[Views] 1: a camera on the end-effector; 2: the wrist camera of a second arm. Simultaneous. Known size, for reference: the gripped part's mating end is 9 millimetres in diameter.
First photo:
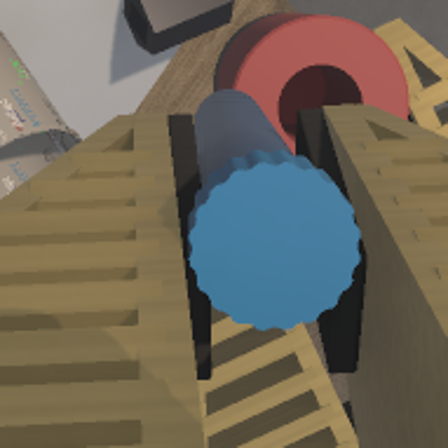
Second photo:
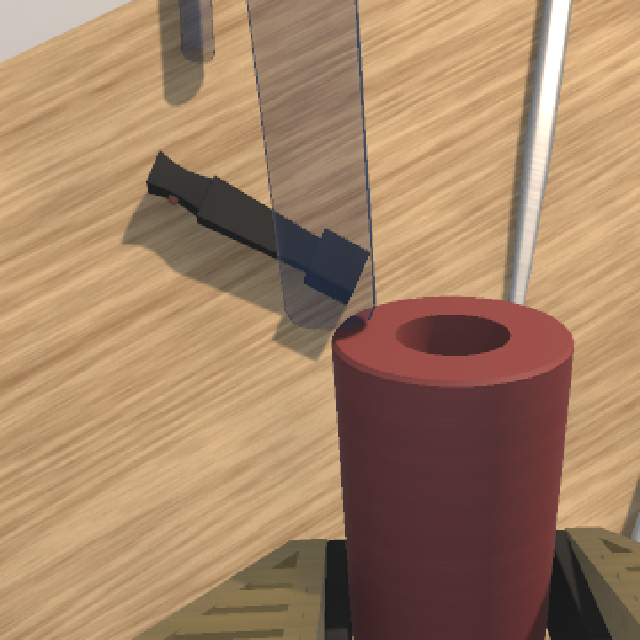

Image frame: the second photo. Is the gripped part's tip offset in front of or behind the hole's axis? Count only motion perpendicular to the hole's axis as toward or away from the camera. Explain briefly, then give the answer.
Tip at (331, 315), hole at (453, 334)
Gap along the axis ≈ 0.9 mm
Pushed straight in, it lands at (331, 324)
Its miss has a component of 10.9 px away from the viewer
Scale that way ≈ 3.59 px/mm
Offset = 10.9 / 3.59 = 3.0 mm
Final answer: behind
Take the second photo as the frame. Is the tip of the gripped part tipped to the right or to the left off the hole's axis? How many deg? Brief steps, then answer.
Tip at (331, 315)
20 mm back along its center line: (309, 77)
If it were straight, that would be at (314, 77)
The difference has a component of 5.4 px to the left
At about 11.9 px/mm, that's 5.4 / 11.9 = 0.5 mm
Its back end leans asin(0.5 / 20) = 1° that way, so its tip points to the right
Final answer: 1 degree right
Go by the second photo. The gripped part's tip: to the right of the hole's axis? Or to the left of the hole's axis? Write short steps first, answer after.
Tip at (331, 315), hole at (453, 334)
Gap along the axis ≈ 0.9 mm
Pushed straight in, it lands at (331, 324)
Its miss has a component of 120.8 px to the left
Scale that way ≈ 10.23 px/mm
Offset = 120.8 / 10.23 = 11.8 mm
Final answer: left
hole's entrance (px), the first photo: (320, 107)
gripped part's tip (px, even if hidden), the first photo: (228, 123)
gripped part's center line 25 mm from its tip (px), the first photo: (237, 146)
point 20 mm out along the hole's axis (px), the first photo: (344, 123)
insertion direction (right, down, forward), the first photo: [-0.03, -0.23, 0.97]
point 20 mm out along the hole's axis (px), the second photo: (456, 94)
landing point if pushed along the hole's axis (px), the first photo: (228, 122)
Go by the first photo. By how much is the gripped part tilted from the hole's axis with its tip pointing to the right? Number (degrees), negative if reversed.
1
